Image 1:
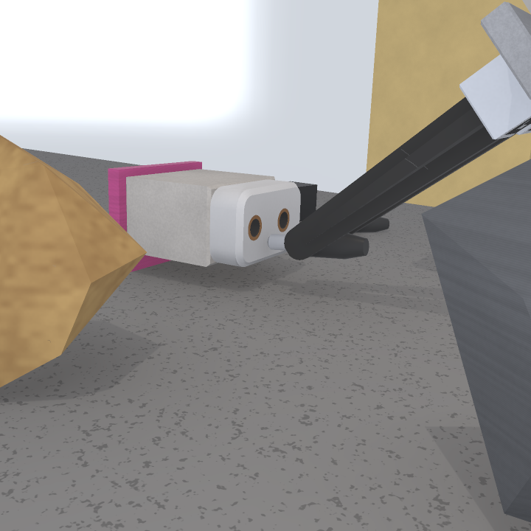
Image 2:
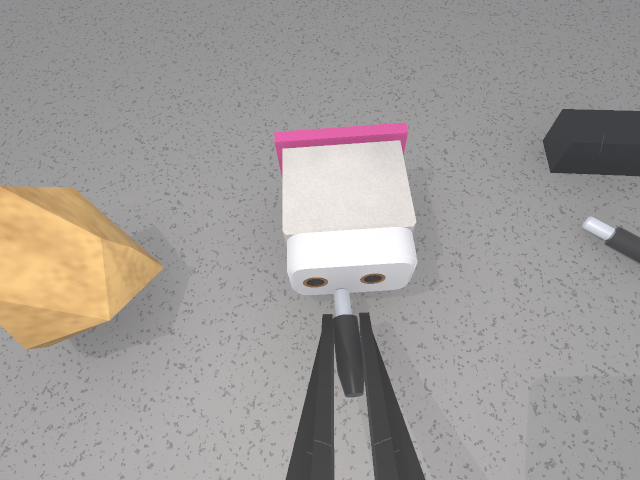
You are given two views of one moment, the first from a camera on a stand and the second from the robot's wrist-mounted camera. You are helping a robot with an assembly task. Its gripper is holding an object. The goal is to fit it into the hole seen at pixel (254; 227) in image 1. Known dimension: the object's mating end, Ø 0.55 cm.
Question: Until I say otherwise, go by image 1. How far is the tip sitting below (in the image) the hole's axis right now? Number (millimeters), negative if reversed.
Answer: 3.9

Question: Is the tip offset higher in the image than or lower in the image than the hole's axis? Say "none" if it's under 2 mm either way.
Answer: Lower

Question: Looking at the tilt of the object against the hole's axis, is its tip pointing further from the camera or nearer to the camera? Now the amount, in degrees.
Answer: 1 degree nearer

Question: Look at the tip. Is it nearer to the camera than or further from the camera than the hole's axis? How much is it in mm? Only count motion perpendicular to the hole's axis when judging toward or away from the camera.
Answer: 9.8 mm further

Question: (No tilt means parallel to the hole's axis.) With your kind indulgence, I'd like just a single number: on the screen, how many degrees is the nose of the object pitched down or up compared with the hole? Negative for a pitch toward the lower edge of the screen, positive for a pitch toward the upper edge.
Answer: -5°
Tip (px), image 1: [270, 241]
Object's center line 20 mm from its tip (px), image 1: [322, 244]
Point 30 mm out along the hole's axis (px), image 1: [335, 239]
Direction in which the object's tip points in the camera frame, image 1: [-0.88, -0.07, 0.48]
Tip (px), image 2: [340, 290]
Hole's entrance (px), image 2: [315, 282]
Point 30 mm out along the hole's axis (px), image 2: [319, 373]
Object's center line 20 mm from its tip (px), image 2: [347, 345]
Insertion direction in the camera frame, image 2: [-0.05, -0.87, 0.49]
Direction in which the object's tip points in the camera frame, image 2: [-0.08, -0.82, 0.56]
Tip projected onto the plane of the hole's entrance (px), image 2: [340, 287]
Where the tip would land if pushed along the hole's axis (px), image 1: [267, 241]

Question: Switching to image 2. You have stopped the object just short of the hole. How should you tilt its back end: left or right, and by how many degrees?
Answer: Left, 2°

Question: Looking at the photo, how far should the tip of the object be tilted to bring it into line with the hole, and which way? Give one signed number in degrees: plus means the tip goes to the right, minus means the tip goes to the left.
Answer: 2°
